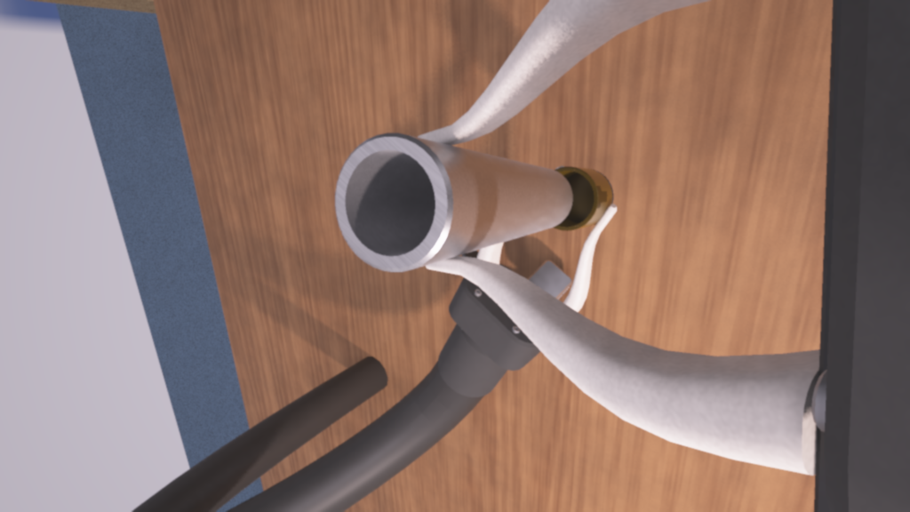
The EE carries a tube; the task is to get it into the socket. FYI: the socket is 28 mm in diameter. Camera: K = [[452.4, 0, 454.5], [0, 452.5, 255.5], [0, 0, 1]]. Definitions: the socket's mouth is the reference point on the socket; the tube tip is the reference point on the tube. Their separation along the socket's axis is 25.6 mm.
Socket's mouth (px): (566, 199)
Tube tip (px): (541, 198)
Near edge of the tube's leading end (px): (572, 196)
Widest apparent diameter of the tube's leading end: 61 px
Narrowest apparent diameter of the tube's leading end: 59 px
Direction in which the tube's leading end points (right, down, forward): [0.41, -0.12, 0.90]
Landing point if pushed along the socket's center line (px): (561, 197)
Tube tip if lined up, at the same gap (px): (546, 200)

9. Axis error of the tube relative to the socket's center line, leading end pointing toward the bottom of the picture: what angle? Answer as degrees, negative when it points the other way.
0

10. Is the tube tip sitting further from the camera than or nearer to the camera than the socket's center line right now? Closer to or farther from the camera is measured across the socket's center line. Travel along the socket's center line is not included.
Further

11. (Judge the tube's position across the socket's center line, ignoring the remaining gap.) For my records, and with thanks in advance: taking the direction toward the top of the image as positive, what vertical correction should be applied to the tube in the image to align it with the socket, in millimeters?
-0.8 mm

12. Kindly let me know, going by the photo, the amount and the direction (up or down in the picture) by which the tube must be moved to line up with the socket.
Down, 0.8 mm

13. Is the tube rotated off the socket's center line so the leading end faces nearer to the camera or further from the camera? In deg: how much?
Further, 9°

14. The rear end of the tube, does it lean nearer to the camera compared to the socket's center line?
Yes
